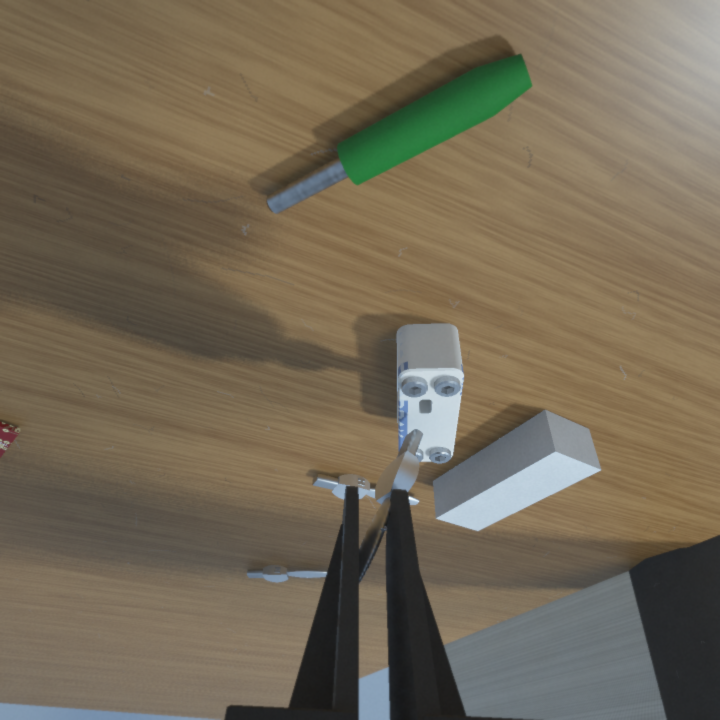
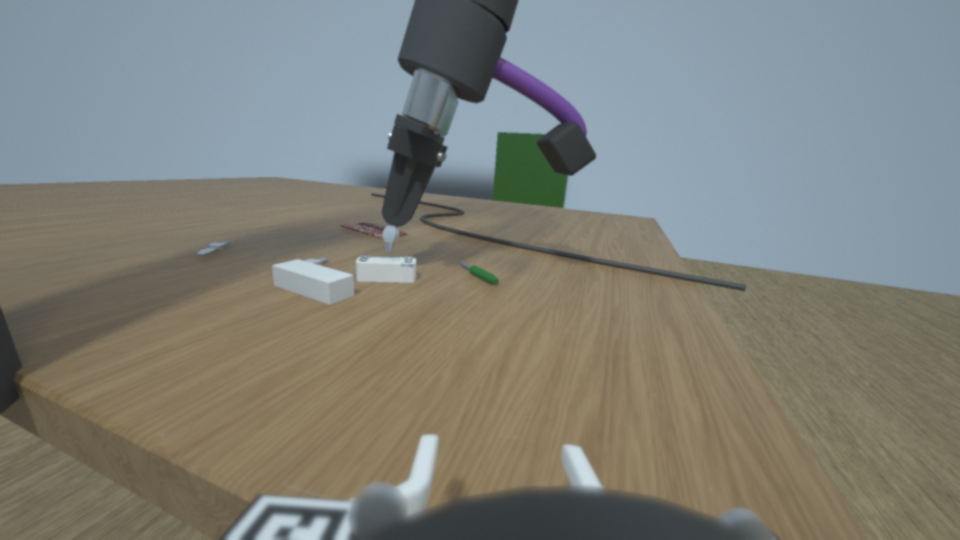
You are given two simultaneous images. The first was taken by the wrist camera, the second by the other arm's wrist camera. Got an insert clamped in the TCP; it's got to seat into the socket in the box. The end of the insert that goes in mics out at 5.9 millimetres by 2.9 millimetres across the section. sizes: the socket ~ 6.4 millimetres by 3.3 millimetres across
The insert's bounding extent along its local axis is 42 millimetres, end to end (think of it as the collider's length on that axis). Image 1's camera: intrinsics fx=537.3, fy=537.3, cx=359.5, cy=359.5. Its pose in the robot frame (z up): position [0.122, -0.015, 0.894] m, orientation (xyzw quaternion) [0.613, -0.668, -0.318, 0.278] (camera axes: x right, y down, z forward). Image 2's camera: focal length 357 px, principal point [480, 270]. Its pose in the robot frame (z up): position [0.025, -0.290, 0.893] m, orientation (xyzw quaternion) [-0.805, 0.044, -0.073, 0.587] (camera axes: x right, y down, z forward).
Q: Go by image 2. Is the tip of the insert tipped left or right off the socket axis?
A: Left
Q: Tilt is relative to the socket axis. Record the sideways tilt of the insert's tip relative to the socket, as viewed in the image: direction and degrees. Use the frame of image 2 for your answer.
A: Left, 8°
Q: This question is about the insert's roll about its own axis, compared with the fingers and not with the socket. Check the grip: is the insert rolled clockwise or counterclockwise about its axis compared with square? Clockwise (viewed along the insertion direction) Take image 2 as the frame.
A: Clockwise
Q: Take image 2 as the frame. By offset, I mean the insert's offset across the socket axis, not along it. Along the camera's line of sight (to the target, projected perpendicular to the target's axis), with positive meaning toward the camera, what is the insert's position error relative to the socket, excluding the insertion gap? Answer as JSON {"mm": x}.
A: {"mm": -3.6}
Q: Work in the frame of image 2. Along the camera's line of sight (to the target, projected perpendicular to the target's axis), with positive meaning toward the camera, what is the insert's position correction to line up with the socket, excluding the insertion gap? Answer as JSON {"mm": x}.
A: {"mm": 3.6}
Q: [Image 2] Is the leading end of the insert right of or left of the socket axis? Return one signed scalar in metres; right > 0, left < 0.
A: -0.0058
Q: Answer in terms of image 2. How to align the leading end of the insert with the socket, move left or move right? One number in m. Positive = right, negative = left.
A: 0.0058
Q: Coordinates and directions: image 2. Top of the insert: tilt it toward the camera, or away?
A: Toward
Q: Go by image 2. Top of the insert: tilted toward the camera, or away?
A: Away
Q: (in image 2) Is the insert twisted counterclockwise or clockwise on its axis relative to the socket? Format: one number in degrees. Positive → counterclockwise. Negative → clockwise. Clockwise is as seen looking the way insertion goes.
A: -31
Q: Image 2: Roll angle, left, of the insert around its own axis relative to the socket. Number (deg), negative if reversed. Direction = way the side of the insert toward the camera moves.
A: 31
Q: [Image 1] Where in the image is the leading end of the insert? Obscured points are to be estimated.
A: [414, 435]
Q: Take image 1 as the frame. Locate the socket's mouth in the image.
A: [425, 406]
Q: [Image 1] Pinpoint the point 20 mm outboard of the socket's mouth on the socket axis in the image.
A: [430, 476]
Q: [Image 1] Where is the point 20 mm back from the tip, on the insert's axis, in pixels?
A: [389, 498]
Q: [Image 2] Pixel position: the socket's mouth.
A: [396, 259]
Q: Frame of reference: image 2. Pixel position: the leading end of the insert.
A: [388, 252]
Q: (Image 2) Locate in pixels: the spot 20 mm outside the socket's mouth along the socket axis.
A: [395, 234]
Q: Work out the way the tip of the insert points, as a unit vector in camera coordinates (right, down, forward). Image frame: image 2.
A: [-0.13, 0.99, -0.06]
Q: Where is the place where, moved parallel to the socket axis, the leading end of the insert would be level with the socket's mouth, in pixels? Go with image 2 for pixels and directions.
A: [388, 258]
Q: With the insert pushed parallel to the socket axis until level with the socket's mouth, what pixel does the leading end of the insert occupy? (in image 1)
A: [413, 420]
